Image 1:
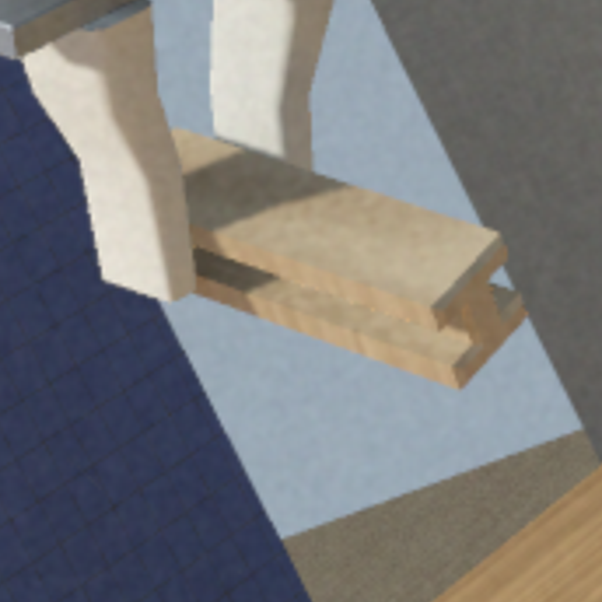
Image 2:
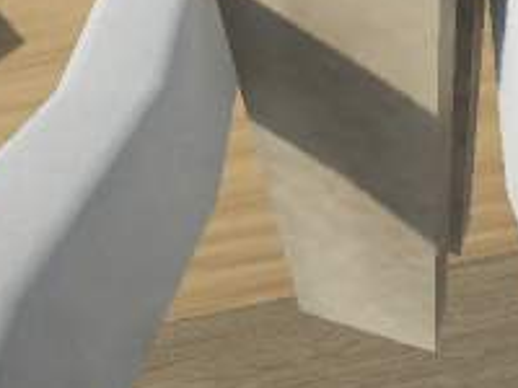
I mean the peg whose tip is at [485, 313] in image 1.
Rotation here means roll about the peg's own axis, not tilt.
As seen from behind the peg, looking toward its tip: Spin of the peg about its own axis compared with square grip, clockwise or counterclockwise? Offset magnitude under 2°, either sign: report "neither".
Clockwise

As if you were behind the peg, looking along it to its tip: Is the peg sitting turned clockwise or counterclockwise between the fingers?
Clockwise

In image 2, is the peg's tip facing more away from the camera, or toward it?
Away
